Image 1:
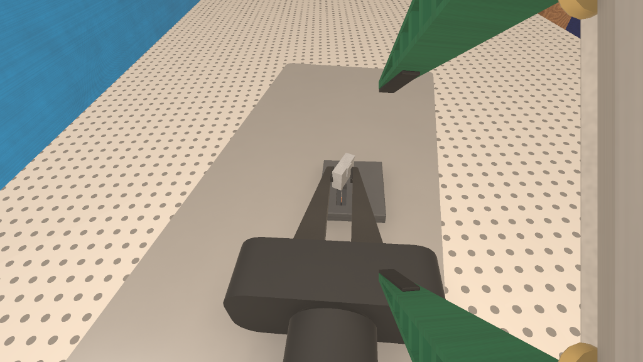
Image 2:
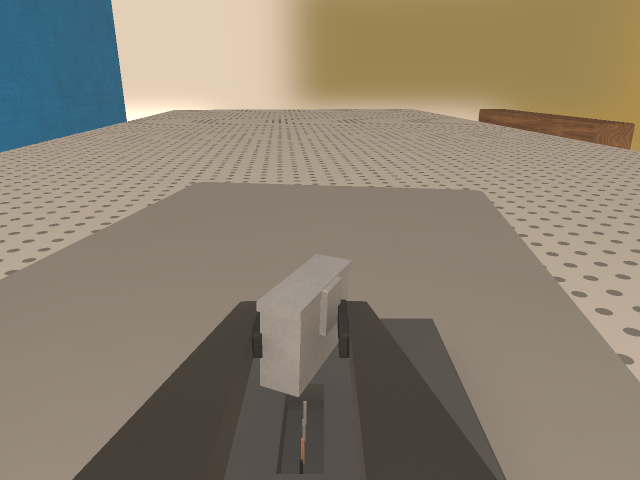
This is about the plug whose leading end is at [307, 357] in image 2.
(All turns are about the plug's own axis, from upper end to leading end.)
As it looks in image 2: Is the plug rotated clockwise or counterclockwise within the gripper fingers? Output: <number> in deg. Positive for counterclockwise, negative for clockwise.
-22
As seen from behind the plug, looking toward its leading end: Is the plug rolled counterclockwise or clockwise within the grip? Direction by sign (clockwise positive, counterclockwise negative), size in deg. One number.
22
